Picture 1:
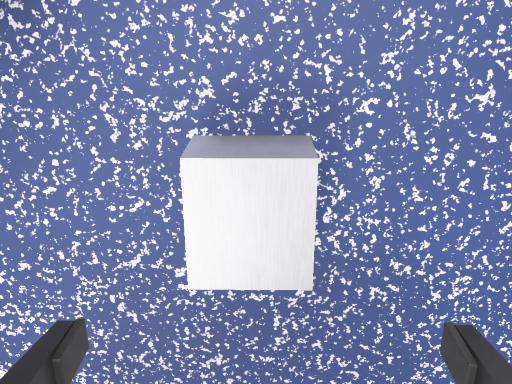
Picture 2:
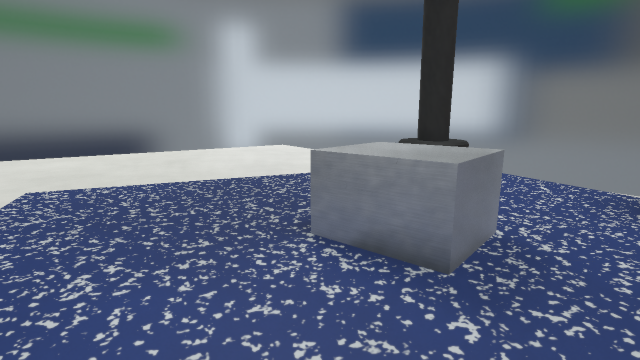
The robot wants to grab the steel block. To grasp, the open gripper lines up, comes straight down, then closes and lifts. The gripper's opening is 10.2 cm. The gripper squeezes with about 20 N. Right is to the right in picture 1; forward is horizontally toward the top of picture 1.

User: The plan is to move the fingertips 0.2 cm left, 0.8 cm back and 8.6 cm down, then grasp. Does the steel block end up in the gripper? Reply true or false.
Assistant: true

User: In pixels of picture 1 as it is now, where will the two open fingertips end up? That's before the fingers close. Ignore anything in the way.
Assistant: (150, 228) and (369, 230)

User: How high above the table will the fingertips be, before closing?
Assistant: 3.4 cm

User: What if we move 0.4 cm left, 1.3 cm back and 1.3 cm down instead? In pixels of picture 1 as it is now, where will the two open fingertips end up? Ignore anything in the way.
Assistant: (94, 339) and (409, 343)

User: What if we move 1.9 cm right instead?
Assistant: (152, 332) and (507, 337)
